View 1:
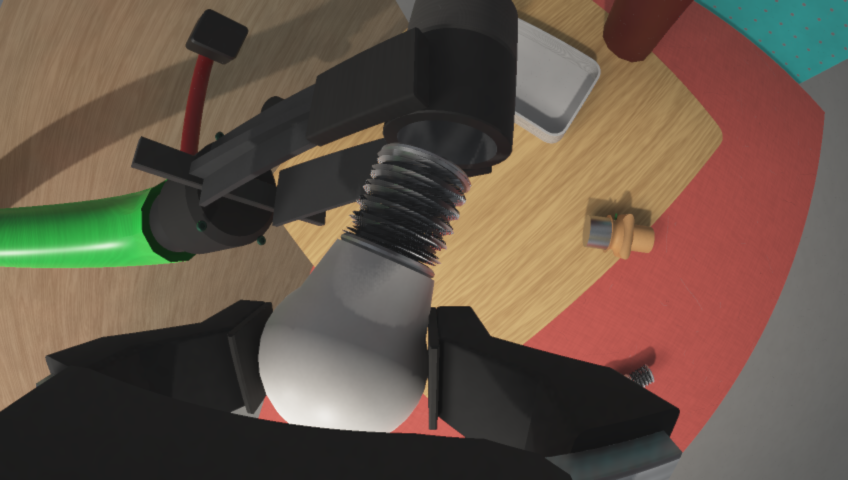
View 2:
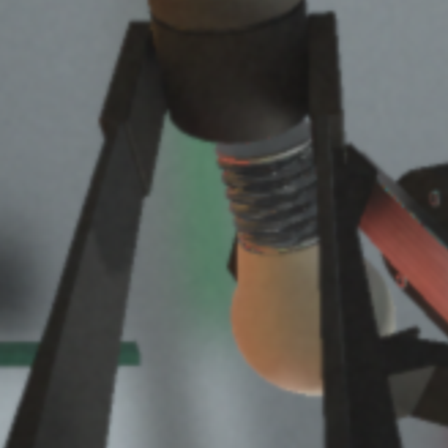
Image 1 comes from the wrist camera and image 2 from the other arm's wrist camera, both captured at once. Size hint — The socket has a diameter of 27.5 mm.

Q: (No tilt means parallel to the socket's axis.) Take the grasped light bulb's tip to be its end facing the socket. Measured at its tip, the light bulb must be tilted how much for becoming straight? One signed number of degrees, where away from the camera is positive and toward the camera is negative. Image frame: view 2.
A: -13°

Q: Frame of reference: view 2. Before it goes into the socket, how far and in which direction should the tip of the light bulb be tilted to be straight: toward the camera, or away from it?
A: 13° toward the camera

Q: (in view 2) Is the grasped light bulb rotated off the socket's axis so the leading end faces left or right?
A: left

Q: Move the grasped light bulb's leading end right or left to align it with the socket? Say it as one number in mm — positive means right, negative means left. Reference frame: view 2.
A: -4.1

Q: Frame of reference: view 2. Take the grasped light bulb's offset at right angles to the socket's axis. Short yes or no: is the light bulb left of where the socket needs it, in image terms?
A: No

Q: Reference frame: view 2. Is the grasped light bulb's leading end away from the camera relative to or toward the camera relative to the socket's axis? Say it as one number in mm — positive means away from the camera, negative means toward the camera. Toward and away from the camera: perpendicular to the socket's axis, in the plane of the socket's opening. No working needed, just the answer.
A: -3.0

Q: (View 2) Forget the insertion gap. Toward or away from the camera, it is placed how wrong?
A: Too much toward the camera
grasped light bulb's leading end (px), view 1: [426, 167]
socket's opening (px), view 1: [446, 145]
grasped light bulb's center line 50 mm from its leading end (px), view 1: [348, 348]
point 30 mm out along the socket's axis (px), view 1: [430, 253]
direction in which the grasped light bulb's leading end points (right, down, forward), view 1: [0.39, -0.91, 0.13]
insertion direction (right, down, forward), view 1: [0.15, -0.98, 0.14]
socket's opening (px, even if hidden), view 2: [242, 103]
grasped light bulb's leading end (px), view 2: [264, 136]
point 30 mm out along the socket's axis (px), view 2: [258, 201]
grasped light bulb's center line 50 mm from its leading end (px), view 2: [309, 306]
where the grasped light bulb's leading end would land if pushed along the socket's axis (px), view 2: [260, 107]
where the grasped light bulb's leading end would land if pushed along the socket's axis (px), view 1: [431, 138]

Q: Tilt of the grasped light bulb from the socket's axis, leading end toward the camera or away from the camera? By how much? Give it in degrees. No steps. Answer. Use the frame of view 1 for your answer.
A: toward, 1 degree

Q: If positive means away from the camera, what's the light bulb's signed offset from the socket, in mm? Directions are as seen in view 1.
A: -2.6 mm

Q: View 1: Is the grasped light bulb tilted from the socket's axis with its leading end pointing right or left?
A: right

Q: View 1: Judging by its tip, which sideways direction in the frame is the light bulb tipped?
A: Right
